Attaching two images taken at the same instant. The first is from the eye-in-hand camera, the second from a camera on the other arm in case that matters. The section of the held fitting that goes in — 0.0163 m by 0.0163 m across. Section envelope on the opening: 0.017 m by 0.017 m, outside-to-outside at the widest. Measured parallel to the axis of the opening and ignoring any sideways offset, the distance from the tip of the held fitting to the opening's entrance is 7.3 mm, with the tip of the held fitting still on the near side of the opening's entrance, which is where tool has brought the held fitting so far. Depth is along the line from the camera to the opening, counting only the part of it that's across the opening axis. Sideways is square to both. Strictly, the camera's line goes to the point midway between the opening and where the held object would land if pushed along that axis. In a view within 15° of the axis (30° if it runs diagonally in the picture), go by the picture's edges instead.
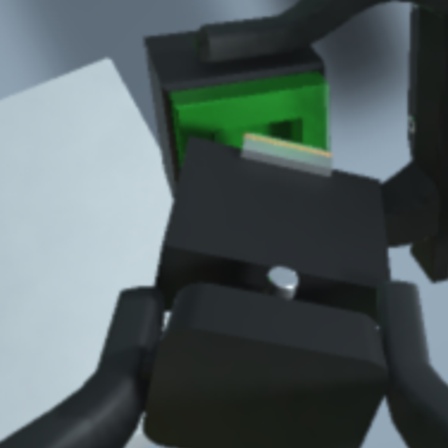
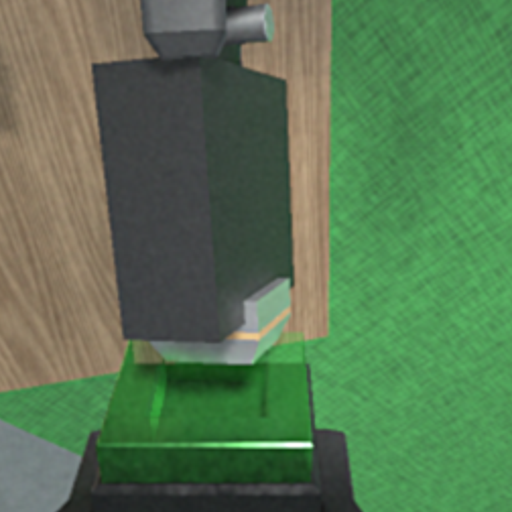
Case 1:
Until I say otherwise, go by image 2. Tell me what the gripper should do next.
Tilt the held fitting's back end 17 degrees to the near side, pivoting on its tip. Turn it 16 degrees counterclockwise, as seen from its back end. Shift the held fitting 2.2 mm left and 2.4 mm to the far side. Then push it straight in.
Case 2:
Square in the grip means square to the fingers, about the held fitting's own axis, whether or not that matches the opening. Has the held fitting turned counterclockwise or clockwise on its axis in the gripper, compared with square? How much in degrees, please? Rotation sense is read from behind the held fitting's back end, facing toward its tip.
16 degrees clockwise
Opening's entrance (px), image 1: [260, 164]
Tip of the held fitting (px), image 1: [279, 169]
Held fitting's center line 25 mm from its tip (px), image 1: [274, 248]
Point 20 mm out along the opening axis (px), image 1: [286, 215]
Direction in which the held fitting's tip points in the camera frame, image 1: [-0.02, -0.57, 0.82]
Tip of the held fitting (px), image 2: [224, 349]
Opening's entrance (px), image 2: [211, 381]
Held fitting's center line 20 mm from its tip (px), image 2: [214, 211]
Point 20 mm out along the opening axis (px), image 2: [204, 265]
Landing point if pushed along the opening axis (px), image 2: [225, 389]
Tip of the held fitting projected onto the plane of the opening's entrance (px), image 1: [270, 152]
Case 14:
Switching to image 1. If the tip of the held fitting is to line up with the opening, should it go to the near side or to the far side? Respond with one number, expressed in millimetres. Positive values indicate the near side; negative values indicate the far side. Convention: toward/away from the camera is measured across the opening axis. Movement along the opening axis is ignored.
-1.5
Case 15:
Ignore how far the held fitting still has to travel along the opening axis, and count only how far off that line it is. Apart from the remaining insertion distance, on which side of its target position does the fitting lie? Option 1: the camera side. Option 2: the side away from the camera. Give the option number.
1
